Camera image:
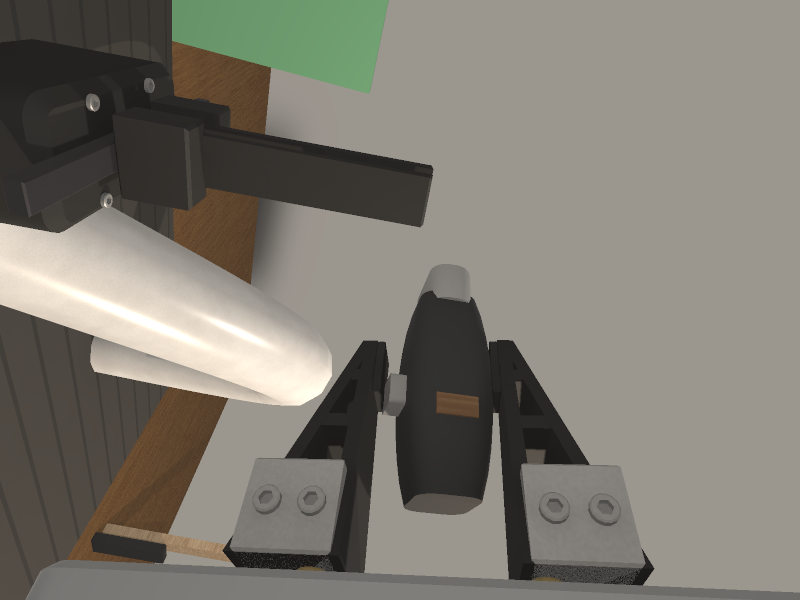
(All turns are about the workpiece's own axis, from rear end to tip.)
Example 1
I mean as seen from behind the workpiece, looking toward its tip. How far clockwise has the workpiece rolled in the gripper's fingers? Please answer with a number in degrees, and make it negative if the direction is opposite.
+17

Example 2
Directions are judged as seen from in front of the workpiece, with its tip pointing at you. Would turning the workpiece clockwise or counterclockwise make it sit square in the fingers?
Clockwise

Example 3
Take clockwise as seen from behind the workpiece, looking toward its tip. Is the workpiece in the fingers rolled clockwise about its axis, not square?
Yes
